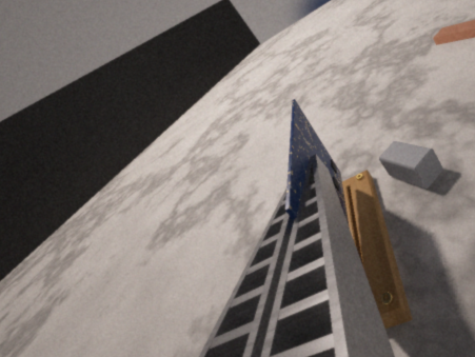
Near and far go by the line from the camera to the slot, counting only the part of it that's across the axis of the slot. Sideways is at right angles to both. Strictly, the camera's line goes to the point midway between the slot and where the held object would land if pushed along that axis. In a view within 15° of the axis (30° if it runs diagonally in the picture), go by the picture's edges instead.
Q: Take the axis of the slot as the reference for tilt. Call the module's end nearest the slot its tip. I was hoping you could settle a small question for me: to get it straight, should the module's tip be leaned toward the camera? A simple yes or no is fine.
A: Yes

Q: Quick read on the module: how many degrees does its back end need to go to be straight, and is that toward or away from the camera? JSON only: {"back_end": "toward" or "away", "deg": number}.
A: {"back_end": "away", "deg": 7}

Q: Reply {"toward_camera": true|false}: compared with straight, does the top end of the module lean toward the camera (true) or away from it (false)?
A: {"toward_camera": true}

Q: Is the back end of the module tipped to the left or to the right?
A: right
